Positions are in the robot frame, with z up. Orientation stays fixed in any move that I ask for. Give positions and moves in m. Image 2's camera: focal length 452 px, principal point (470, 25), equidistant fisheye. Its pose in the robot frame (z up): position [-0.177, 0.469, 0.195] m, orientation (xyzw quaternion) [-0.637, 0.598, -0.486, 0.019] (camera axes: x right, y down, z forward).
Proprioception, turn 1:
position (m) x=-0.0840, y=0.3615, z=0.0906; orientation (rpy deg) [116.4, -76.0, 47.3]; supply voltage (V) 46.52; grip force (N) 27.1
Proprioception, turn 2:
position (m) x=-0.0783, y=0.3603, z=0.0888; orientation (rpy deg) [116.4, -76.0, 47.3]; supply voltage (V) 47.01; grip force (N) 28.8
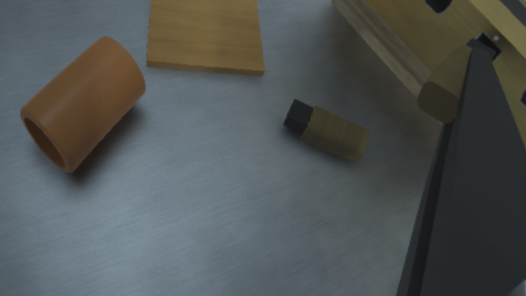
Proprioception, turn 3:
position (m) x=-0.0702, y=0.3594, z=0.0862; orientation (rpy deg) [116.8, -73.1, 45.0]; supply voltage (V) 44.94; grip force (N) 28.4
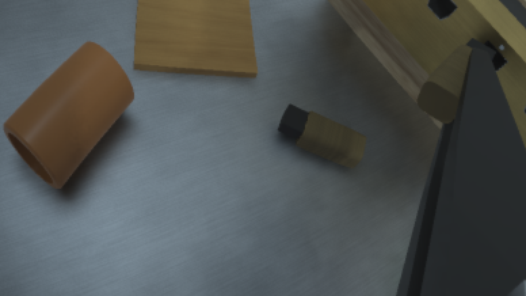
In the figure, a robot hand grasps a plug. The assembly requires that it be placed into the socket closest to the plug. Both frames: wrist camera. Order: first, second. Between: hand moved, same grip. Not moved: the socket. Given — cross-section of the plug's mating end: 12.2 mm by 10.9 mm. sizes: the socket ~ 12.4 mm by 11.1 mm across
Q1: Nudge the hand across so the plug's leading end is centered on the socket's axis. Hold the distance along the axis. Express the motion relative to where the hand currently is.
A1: x=-0.0032, y=-0.0031, z=0.0005

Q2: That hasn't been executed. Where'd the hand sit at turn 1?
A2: x=-0.0840, y=0.3615, z=0.0906
